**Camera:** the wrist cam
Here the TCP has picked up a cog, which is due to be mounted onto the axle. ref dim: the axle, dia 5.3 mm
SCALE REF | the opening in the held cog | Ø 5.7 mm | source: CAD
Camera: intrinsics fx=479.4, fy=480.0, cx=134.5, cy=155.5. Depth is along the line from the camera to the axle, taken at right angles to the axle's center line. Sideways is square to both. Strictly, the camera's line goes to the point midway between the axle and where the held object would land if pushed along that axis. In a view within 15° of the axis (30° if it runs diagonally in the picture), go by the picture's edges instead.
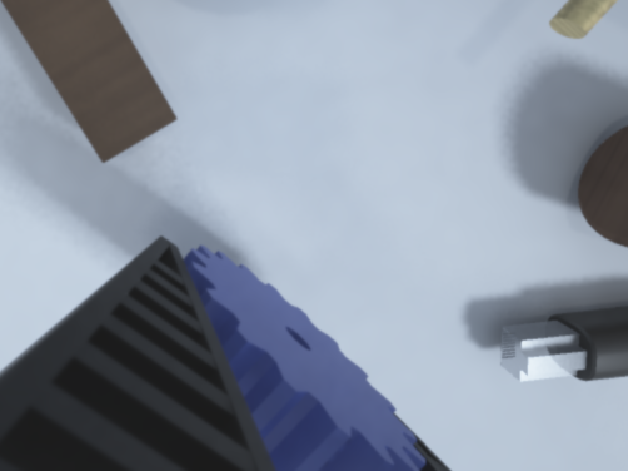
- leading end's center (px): (298, 338)
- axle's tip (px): (567, 28)
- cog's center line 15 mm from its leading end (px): (246, 394)
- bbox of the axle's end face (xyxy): [549, 18, 585, 38]
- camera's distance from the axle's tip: 10.6 cm
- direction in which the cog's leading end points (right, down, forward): [0.61, -0.78, -0.15]
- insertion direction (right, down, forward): [0.61, -0.78, -0.15]
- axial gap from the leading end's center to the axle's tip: 68.3 mm
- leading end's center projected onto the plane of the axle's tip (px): (568, 42)
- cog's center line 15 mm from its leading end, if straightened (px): (246, 394)

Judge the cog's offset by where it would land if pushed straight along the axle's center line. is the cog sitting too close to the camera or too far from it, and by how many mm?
too far from the camera, 3.9 mm

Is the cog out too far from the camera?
Yes
